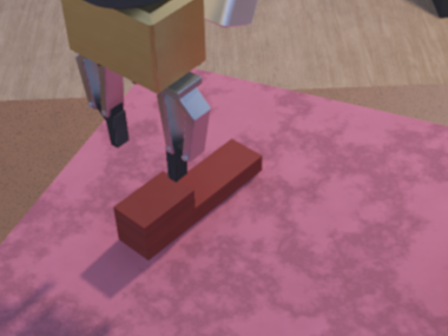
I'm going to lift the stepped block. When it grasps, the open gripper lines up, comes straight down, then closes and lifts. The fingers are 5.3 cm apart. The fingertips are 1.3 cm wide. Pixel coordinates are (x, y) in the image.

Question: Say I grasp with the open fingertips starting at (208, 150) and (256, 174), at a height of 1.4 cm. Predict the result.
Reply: It's held firmly, and lifts cleanly.
